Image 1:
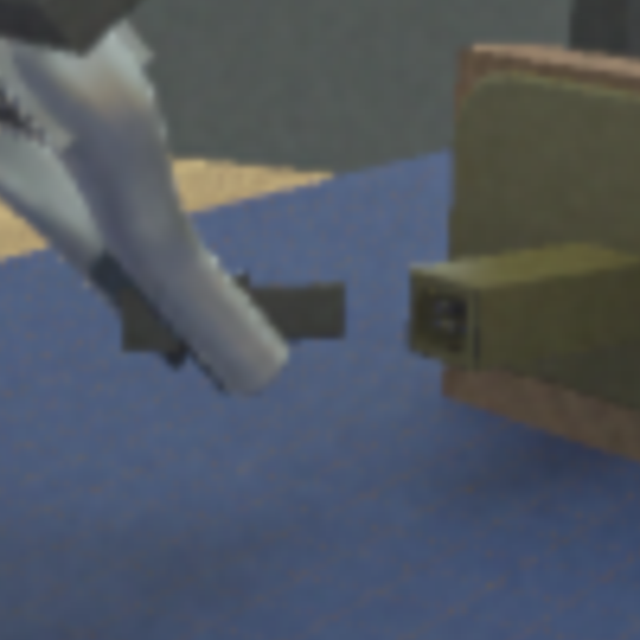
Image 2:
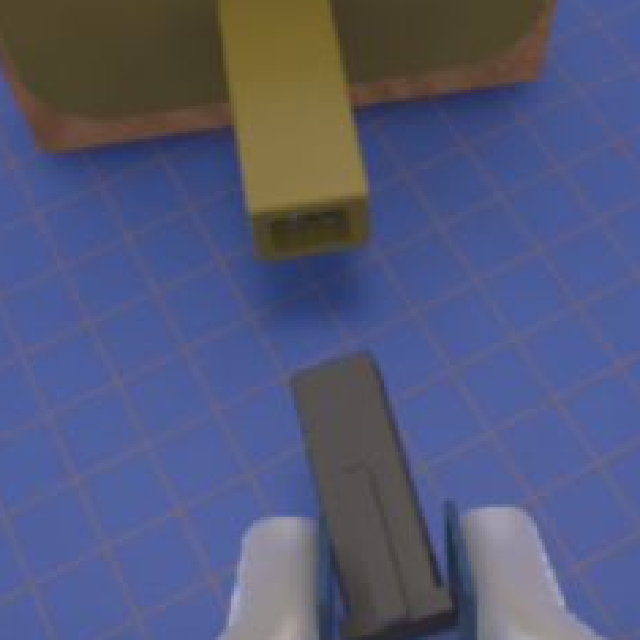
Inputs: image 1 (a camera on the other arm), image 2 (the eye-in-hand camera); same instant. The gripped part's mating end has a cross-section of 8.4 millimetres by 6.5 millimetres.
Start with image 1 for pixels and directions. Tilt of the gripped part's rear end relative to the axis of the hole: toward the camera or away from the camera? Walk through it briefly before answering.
If it were straight, the gripped part would be seen about 52° from end-on
It's seen about 46° from end-on
Its rear end leans 52 - 46 = 6° toward the camera, so its leading end points away from the camera
Answer: Toward
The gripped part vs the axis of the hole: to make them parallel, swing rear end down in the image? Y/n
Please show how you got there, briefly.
Leading end at (321, 310)
20 mm back along its center line: (193, 317)
If it were straight, that would be at (183, 332)
The difference has a component of 12.8 px up in the image
At about 8.96 px/mm, that's 12.8 / 8.96 = 1.4 mm
Its rear end leans asin(1.4 / 20) = 4° that way, so its leading end points down in the image
Answer: Yes
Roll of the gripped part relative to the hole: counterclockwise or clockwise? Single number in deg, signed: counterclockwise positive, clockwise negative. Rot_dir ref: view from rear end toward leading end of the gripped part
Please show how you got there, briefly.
Across its leading end, its midline runs from (320, 282) to (323, 337)
Matched to the hole, that would run from (324, 283) to (319, 337)
So it's rolled about 12° counterclockwise
Answer: 12
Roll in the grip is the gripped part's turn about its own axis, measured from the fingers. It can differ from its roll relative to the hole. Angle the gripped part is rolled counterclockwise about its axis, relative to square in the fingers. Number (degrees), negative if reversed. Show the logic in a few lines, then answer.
Across its leading end, its midline runs from (320, 282) to (323, 337)
Square in the fingers, that would run from (324, 283) to (319, 337)
So it's rolled about 12° counterclockwise
Answer: 12
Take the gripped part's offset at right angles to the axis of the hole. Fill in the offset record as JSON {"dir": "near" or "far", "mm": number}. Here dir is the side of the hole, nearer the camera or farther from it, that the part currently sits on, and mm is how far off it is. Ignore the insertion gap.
{"dir": "near", "mm": 0.8}
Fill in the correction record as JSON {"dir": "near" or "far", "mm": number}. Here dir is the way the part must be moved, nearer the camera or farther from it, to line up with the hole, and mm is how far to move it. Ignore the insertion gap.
{"dir": "far", "mm": 0.8}
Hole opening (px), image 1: (441, 320)
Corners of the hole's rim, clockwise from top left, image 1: (418, 285), (467, 299), (464, 355), (415, 340)
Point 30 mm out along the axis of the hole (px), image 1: (248, 353)
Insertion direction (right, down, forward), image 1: [0.70, -0.13, 0.71]
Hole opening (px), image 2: (311, 230)
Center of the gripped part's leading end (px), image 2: (335, 375)
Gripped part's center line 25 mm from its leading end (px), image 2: (401, 618)
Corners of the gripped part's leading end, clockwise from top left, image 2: (286, 375), (368, 347), (382, 375), (304, 401)
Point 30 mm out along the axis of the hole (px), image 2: (357, 490)
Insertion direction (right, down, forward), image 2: [-0.16, -0.90, 0.41]
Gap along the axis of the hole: 19.0 mm
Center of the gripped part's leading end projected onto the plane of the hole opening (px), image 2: (307, 214)
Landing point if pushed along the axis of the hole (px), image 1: (441, 291)
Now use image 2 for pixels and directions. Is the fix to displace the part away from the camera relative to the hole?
Yes
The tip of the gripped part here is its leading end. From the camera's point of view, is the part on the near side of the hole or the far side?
The near side.
